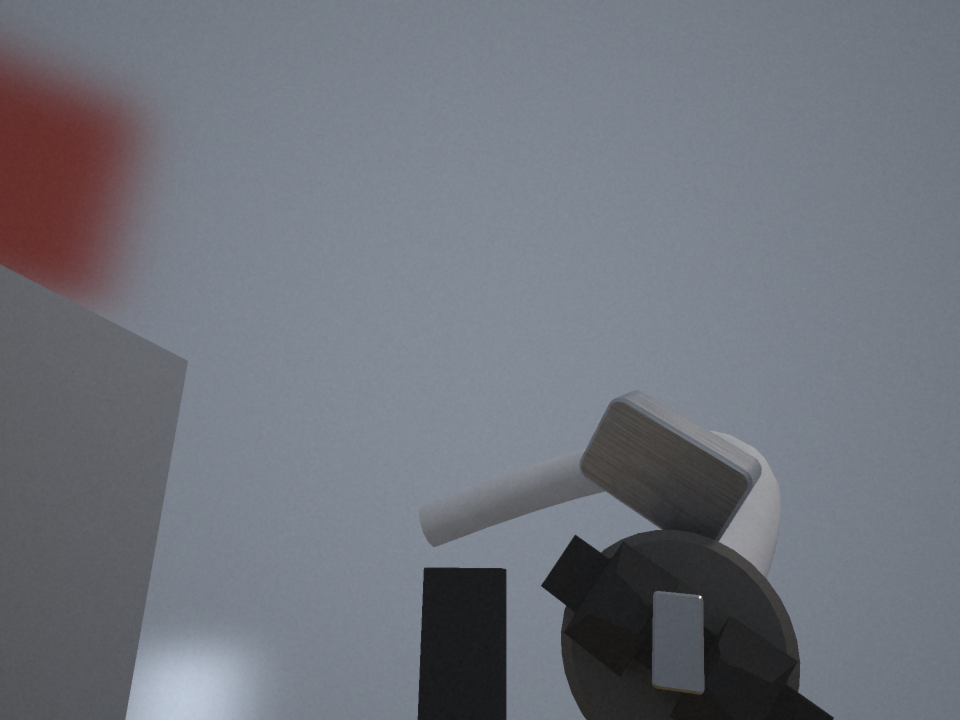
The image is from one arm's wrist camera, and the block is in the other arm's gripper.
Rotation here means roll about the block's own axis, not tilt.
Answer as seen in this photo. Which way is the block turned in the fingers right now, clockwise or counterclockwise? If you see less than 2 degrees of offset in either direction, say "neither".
counterclockwise
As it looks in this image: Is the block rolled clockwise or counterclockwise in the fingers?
counterclockwise
